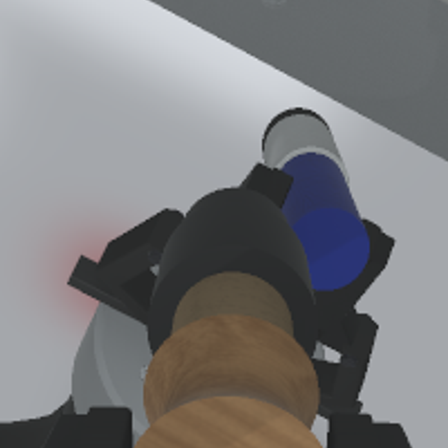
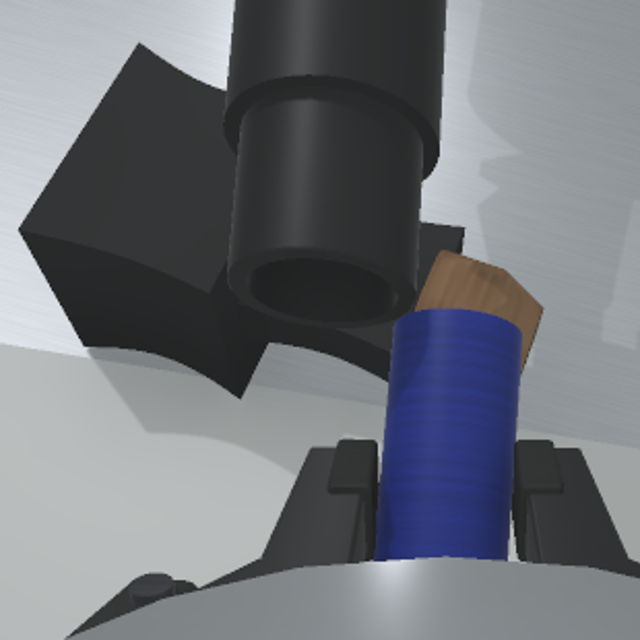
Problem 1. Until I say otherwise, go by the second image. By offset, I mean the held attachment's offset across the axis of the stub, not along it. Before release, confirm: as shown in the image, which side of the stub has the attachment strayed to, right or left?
Left
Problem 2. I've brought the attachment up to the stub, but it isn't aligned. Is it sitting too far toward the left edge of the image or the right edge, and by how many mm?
The left edge, 20 mm
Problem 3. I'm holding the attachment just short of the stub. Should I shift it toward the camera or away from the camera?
I should shift it away from the camera.
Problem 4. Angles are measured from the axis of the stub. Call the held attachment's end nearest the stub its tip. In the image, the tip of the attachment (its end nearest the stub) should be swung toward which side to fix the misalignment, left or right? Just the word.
left
